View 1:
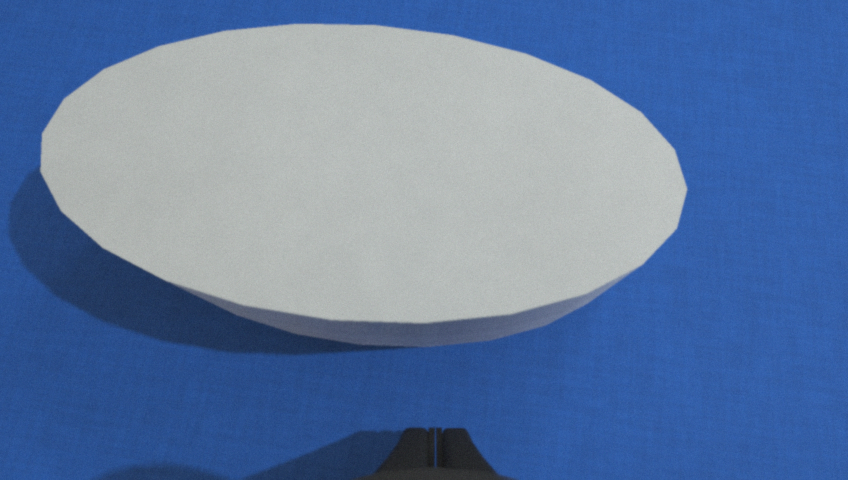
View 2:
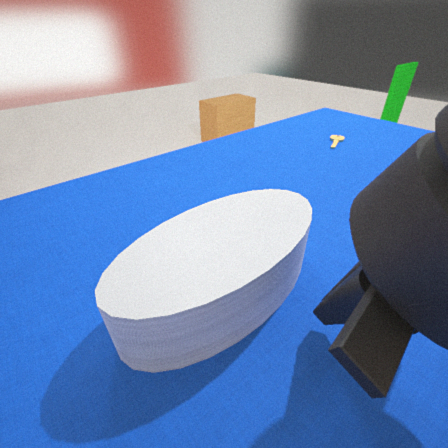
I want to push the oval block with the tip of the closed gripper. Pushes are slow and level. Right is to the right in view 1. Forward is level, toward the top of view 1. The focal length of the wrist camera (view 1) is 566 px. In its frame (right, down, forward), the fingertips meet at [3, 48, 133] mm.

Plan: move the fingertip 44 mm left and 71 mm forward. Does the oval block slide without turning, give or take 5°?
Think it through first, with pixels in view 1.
The push goes from [435, 444] to [271, 167].
In view 1, it goes mostly up.
The center of mass is at [367, 197]. Projected to the push's height, it's at [370, 207].
The push's line passes left of the center of mass.
Pushing up, left of the center of mass, turns it clockwise.
Answer: No
